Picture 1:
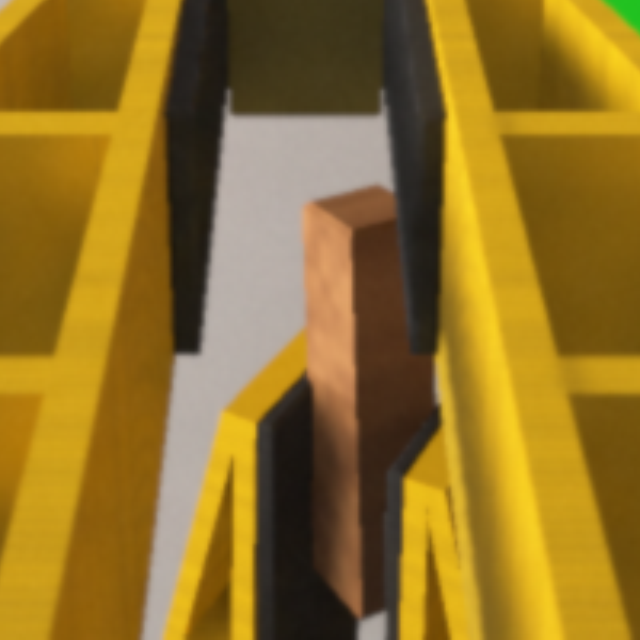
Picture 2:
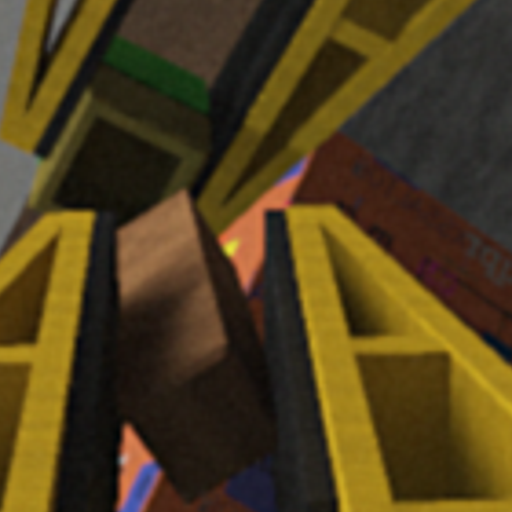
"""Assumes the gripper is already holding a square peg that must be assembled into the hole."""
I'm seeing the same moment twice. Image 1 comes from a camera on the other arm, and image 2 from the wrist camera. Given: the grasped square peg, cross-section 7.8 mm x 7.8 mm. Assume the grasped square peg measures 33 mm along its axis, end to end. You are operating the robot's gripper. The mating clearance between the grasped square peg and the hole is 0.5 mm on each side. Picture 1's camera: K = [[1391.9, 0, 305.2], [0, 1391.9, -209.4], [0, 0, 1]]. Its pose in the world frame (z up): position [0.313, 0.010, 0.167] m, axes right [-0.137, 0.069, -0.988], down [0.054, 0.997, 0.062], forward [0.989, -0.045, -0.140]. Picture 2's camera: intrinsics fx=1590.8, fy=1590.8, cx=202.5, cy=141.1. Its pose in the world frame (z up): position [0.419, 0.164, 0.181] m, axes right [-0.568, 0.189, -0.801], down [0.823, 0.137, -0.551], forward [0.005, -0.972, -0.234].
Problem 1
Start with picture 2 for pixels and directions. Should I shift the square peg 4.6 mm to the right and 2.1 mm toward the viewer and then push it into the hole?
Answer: No. That move goes the wrong way. Tilt the square peg's back end 3.8 deg to the left and 3.9 deg away from the viewer, pivoting on its tip. Turn it 29.8 deg anticlockwise, as seen from its back end. Shift the square peg 4.6 mm to the left and 2.1 mm toward the viewer. Then push it straight in.
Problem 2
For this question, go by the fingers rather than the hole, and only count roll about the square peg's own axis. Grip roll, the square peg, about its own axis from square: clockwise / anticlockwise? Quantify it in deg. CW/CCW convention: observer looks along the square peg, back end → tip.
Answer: anticlockwise, 31.1 deg
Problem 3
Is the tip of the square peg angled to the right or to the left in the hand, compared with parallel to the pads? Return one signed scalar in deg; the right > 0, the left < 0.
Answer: -4.1
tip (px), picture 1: (365, 205)
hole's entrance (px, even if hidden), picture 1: (305, 87)
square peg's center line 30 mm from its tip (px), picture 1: (375, 544)
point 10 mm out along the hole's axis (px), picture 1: (305, 201)
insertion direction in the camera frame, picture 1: [0.00, -0.98, -0.19]
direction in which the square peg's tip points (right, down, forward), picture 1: [-0.03, -0.99, -0.11]
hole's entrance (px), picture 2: (118, 180)
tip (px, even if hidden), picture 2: (169, 251)
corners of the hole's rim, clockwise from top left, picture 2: (96, 114), (188, 160), (141, 245), (49, 201)
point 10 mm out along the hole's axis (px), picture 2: (114, 223)
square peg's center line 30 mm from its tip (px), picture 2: (201, 405)
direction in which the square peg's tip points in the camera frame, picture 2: [-0.09, -0.25, 0.96]
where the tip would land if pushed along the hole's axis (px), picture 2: (170, 205)
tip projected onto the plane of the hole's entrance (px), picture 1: (366, 87)
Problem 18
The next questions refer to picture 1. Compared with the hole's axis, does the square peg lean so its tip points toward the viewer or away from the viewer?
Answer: away
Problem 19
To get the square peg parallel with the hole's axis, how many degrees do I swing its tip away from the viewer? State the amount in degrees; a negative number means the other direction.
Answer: -5.1
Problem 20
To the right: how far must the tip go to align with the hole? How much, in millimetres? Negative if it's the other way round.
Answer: -5.0
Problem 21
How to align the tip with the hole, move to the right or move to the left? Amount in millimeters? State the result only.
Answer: left, 5.0 mm
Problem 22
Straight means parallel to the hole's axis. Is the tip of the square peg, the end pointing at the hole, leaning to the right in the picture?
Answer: No
